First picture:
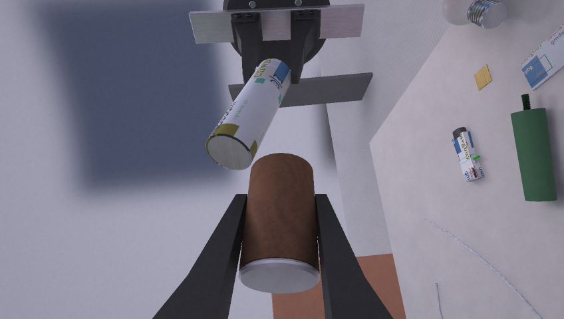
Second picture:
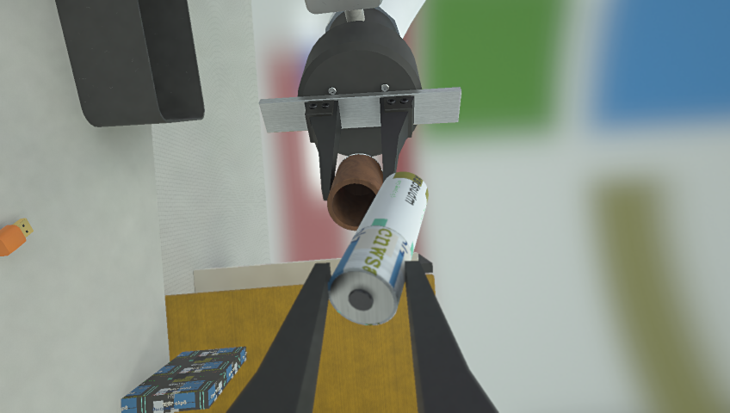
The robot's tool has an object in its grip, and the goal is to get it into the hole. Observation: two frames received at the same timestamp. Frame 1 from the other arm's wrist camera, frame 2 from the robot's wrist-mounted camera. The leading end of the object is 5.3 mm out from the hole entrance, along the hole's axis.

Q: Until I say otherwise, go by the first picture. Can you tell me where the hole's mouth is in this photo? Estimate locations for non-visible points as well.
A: [281, 173]
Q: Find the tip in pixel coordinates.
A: [228, 153]
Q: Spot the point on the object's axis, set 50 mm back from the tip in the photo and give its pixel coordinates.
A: [264, 92]
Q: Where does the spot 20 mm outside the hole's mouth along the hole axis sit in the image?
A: [282, 140]
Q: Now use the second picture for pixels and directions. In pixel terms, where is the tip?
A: [404, 193]
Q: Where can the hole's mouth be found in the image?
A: [355, 205]
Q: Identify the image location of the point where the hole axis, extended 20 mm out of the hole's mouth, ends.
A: [352, 223]
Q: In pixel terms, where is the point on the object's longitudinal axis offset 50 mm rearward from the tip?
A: [378, 258]
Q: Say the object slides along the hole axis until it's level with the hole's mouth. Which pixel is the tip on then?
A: [404, 189]
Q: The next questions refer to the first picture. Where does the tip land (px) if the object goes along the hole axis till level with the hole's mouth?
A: [226, 163]
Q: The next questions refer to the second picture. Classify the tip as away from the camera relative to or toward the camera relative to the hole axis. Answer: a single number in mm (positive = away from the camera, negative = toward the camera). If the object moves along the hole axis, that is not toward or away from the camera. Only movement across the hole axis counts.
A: -7.8
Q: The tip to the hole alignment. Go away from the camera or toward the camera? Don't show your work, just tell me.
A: away
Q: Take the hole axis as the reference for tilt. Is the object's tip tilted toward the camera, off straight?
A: Yes.
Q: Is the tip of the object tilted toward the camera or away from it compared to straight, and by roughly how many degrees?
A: Toward the camera, 5°
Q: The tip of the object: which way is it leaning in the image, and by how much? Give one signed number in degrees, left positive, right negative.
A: -14°
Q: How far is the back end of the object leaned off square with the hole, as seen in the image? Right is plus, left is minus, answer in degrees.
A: -14°
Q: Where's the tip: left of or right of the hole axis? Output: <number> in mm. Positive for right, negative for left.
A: 22.3
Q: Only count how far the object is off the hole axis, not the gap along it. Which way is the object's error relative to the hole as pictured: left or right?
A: Right
